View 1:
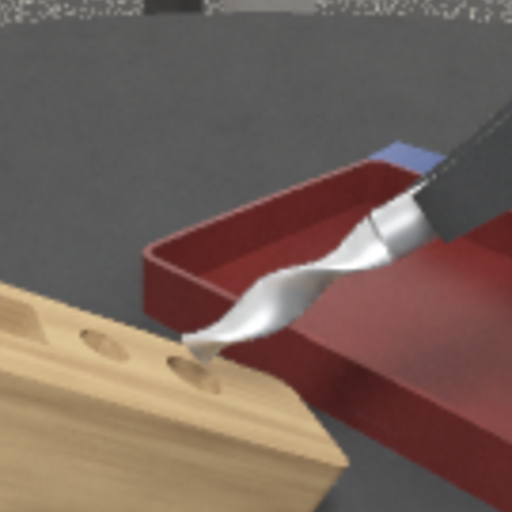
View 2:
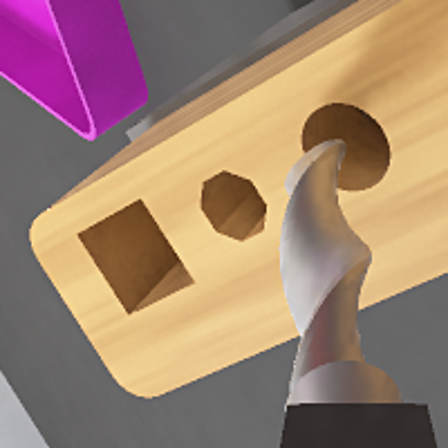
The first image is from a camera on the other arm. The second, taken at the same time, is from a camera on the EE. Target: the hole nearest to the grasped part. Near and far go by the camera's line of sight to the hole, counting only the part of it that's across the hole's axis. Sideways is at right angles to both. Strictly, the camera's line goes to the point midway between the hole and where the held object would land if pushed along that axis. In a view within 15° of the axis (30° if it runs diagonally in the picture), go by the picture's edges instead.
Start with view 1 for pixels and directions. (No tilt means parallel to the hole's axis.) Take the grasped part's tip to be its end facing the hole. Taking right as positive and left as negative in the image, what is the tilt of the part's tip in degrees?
-26°
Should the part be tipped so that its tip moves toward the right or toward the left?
Its tip should move toward the right.
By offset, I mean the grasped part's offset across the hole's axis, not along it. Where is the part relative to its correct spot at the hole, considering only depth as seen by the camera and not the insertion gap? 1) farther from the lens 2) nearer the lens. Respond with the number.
2
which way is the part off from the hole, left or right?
left
